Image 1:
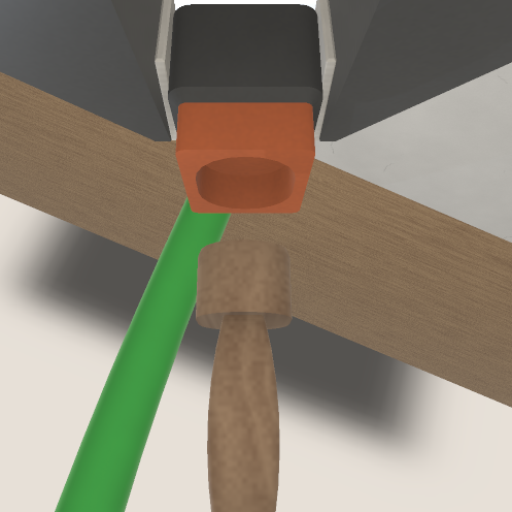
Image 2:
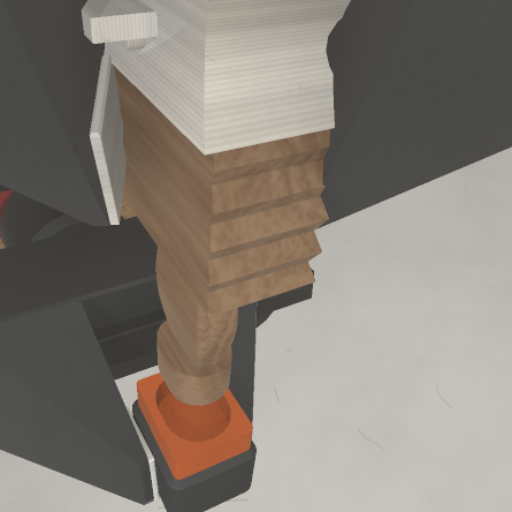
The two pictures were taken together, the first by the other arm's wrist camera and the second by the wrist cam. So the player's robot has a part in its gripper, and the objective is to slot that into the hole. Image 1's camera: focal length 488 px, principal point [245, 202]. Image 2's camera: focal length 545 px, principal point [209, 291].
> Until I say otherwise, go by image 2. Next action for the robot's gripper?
It's lined up and straight, so slide it straight in.
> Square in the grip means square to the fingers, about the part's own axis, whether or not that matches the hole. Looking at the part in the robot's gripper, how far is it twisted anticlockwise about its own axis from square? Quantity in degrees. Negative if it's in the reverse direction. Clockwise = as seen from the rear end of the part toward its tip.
27
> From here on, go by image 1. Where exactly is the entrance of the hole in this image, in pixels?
[245, 185]
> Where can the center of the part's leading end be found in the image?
[243, 256]
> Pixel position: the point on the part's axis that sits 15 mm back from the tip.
[243, 368]
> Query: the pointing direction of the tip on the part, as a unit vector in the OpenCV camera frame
[0.00, -0.93, 0.37]
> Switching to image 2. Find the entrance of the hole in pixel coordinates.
[192, 404]
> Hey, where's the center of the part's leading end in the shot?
[193, 373]
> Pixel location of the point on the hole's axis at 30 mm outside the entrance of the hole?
[194, 303]
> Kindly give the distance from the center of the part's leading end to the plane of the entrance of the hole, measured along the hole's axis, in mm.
10.8 mm
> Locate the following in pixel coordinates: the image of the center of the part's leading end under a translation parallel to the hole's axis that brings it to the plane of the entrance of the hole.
[192, 406]
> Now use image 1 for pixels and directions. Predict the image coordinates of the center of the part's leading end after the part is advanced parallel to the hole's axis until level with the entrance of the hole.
[244, 187]
